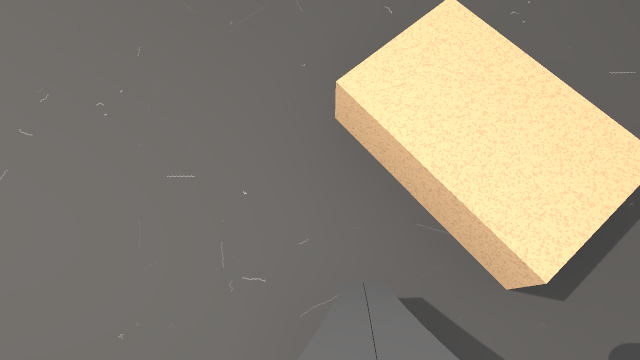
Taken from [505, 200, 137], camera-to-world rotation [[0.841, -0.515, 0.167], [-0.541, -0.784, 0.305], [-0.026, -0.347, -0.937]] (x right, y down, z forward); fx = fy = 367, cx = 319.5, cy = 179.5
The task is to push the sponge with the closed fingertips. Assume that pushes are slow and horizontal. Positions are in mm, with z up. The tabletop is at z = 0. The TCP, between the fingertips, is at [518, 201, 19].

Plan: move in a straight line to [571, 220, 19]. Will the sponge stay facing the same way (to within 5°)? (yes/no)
yes

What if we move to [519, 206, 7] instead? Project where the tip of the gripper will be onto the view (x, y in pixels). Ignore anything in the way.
[353, 277]

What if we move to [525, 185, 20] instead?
[413, 321]

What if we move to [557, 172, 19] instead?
[526, 300]
